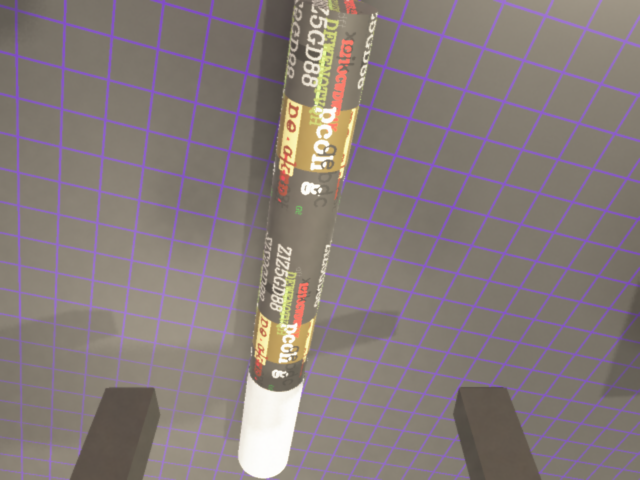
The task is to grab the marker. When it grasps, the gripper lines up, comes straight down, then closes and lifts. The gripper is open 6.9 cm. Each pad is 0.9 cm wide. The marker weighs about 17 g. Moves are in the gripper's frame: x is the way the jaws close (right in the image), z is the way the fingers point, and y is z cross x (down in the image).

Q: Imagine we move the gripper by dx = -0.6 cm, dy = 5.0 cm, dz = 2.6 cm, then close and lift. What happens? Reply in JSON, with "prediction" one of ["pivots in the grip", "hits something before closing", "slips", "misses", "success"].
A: {"prediction": "success"}

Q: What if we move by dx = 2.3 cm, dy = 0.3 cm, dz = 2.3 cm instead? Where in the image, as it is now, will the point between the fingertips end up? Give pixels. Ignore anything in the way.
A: [392, 339]

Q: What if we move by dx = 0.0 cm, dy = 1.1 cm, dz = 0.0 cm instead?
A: [307, 427]
